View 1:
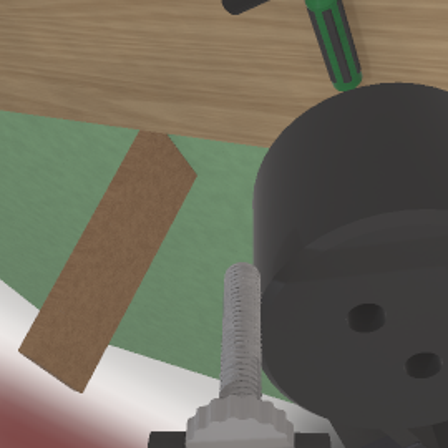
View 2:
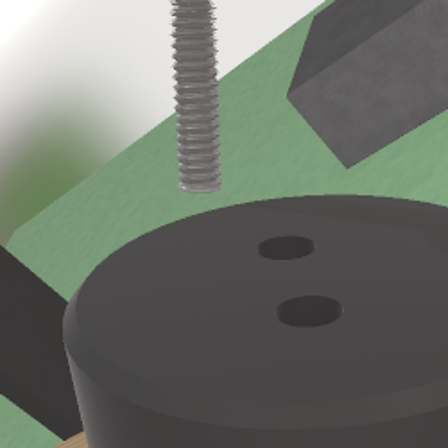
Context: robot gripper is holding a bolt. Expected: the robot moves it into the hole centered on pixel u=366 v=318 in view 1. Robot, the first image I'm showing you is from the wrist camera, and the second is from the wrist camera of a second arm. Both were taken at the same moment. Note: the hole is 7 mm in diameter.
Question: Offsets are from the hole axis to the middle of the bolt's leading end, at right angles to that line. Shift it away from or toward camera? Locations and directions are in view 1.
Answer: Away
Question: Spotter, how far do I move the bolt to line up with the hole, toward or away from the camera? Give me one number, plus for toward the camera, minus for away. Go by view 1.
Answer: -12 mm
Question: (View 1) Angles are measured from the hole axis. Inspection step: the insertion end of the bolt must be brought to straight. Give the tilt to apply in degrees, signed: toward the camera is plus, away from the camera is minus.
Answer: 7°
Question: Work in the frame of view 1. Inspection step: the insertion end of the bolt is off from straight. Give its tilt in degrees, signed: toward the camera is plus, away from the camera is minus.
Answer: -7°
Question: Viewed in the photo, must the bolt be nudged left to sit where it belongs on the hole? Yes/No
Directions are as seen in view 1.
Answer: No
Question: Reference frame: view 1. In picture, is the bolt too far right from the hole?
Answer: No
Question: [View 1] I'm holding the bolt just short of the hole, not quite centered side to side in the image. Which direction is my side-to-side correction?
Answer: Rightward.
